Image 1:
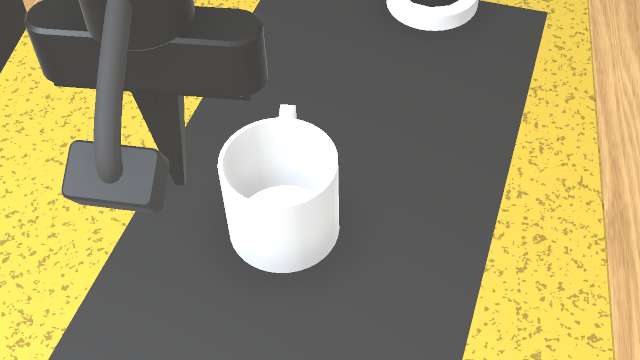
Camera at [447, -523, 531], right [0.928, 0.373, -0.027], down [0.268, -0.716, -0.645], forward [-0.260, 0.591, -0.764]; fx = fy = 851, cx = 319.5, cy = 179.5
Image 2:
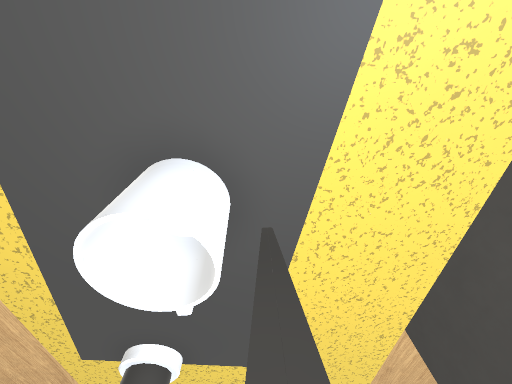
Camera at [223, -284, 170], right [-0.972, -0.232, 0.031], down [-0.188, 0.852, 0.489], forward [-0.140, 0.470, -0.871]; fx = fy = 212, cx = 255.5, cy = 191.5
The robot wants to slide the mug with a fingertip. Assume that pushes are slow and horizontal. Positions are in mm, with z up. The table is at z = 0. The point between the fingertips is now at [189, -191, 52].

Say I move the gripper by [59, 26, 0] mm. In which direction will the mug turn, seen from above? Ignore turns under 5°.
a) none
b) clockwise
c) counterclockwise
a

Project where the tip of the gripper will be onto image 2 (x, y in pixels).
[180, 243]

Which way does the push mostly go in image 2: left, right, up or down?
left

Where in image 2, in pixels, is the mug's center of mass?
[175, 228]
